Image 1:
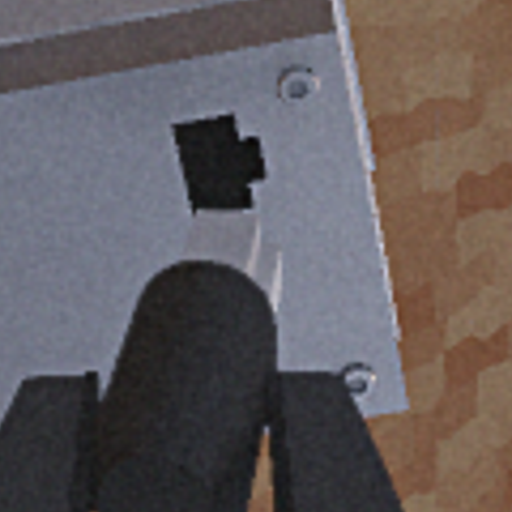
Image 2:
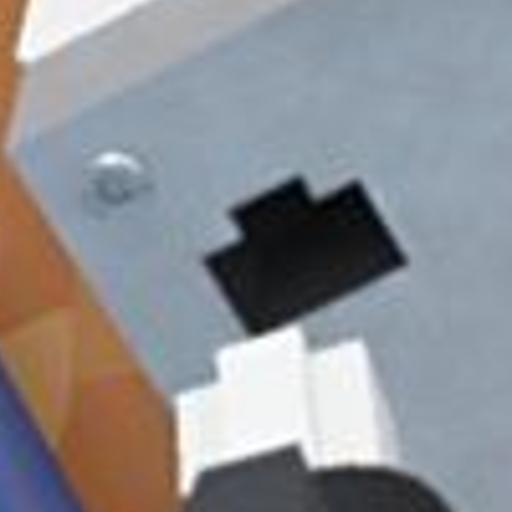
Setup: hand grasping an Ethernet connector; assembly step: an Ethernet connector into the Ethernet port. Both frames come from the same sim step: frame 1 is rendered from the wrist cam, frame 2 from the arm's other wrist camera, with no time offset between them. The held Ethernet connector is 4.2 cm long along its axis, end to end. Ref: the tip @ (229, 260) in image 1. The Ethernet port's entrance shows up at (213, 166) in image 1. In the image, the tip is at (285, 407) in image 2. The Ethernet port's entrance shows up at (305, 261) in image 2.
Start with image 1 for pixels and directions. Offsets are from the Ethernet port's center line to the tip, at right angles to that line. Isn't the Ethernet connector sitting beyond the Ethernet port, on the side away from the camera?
No
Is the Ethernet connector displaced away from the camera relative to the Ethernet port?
No
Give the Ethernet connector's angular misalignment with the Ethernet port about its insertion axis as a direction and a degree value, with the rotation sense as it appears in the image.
clockwise 11 deg
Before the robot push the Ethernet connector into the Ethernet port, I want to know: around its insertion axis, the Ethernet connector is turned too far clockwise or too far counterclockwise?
Too far clockwise
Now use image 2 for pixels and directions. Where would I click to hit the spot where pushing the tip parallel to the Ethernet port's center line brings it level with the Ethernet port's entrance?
(287, 241)
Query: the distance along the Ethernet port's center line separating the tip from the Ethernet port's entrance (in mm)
24
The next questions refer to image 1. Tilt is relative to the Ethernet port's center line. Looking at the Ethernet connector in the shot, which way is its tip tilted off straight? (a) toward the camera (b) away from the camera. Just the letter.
a
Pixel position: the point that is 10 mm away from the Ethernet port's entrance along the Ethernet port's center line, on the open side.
(212, 205)
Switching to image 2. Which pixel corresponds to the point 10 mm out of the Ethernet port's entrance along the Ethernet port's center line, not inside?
(305, 327)
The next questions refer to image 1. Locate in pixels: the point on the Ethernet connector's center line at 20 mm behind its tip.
(198, 369)
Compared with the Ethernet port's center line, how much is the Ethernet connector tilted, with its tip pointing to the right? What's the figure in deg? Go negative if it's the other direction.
8
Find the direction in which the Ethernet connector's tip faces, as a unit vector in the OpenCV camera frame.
[0.15, -0.39, 0.91]
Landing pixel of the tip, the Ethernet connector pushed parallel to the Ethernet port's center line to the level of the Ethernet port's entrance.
(229, 161)
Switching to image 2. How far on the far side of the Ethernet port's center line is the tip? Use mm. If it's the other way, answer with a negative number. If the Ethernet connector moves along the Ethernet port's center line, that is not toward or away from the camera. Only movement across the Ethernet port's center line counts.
-2
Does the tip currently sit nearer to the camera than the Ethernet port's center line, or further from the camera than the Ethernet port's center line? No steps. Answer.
nearer
